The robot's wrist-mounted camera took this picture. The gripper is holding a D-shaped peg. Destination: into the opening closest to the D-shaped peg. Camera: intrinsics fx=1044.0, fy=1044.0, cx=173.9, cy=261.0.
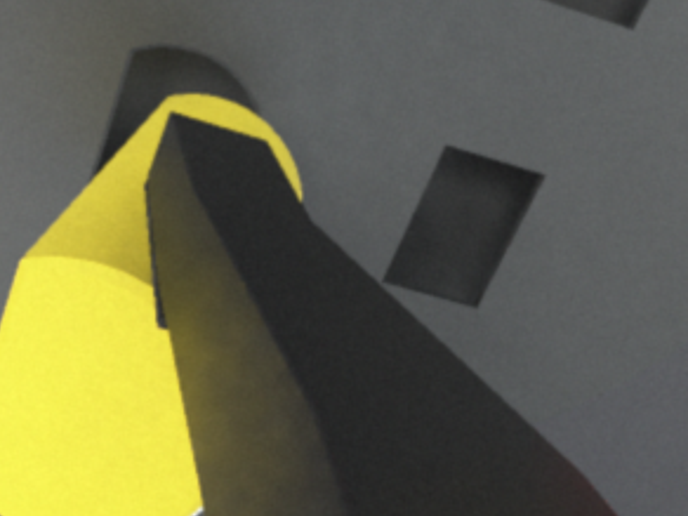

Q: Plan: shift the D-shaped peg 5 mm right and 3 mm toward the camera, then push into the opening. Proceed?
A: No. That move goes the wrong way. Tilt the D-shaped peg's back end 14 degrees right and 6 degrees away from the camera, pivoting on its tip. Move the D-shaped peg 5 mm left and 3 mm toward the camera. Then slide it straight in.

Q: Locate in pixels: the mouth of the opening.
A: (163, 143)

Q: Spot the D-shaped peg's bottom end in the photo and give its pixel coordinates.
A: (197, 196)

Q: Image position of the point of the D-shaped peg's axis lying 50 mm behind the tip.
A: (130, 309)

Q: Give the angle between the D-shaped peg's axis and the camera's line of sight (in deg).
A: 22 degrees

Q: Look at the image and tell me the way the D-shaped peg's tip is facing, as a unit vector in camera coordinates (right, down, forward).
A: [0.21, -0.38, 0.90]

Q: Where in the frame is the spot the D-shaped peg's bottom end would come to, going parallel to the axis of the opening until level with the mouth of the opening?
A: (190, 153)

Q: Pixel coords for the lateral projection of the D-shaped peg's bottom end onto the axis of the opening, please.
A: (167, 185)

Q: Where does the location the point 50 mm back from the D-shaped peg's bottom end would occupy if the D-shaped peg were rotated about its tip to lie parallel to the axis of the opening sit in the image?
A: (220, 337)
